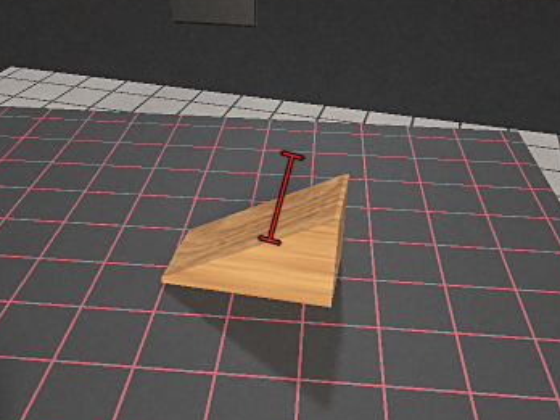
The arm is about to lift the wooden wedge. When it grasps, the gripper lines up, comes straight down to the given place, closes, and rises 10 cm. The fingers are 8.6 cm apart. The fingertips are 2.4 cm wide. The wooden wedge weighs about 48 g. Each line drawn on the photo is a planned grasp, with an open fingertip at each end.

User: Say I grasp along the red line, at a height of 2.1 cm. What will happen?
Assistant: A finger hits the wooden wedge on the way in.
